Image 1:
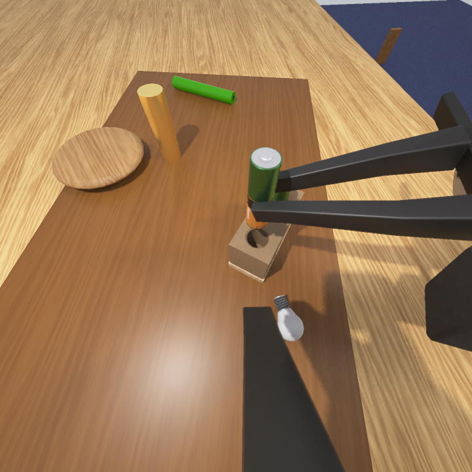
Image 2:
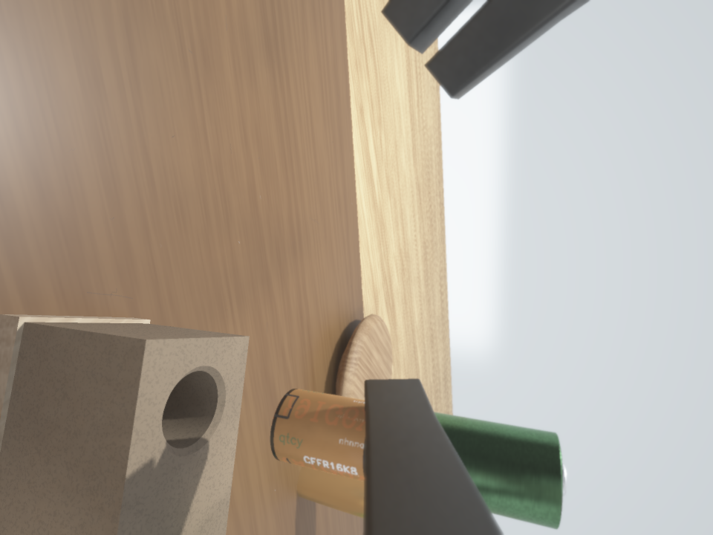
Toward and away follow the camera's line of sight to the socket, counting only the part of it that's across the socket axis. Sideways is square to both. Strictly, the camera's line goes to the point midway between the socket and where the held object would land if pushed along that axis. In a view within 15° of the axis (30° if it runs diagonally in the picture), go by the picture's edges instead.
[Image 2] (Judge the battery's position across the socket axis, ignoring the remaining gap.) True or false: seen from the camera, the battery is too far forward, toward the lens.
False
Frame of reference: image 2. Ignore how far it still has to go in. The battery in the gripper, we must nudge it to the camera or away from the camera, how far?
To the camera, 3.5 mm.
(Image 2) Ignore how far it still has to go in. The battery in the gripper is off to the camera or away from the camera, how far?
Away from the camera, 3.5 mm.
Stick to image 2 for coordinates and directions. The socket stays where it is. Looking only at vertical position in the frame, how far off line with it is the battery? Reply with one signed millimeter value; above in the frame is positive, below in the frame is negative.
+1.5 mm
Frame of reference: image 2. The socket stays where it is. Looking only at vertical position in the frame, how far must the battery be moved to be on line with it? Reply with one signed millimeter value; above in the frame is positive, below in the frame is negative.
-1.5 mm
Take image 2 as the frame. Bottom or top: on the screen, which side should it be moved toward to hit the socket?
bottom
